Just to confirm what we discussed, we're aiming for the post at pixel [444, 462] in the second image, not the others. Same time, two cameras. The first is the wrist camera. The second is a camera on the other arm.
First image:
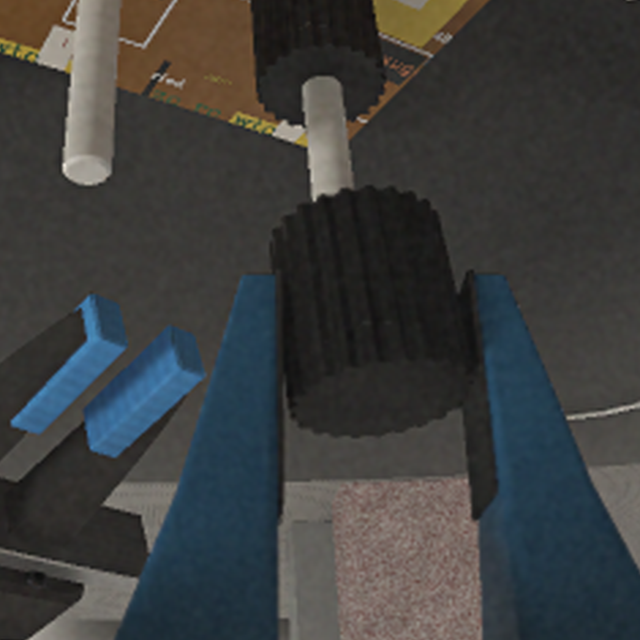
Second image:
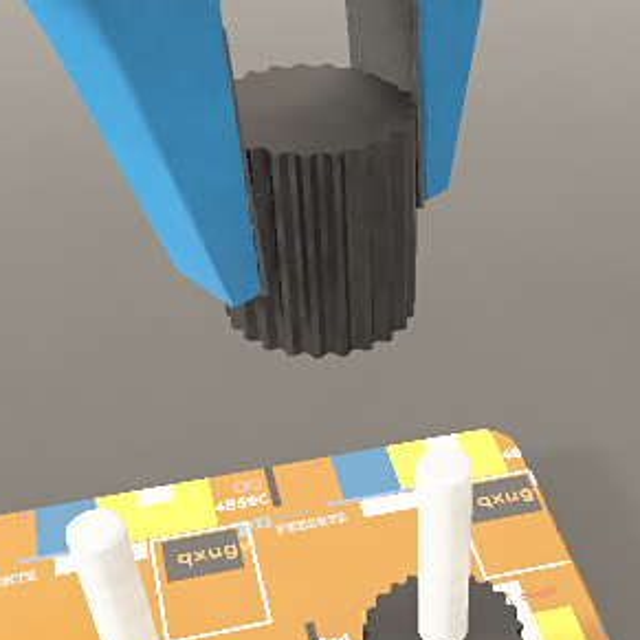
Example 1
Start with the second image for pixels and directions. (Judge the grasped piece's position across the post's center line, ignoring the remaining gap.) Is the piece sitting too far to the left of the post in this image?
Yes

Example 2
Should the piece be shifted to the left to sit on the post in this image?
No

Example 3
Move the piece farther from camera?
No

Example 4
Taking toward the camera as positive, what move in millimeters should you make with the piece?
14.4 mm

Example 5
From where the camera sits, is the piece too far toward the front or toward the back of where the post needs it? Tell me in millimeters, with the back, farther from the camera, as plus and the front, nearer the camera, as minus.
+14.4 mm

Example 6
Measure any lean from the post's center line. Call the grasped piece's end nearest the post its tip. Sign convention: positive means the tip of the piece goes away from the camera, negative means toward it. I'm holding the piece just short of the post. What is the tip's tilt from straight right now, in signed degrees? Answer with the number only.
-2.9

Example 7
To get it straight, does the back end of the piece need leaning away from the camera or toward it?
Toward the camera

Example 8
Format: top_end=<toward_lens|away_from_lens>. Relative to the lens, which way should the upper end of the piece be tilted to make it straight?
top_end=toward_lens
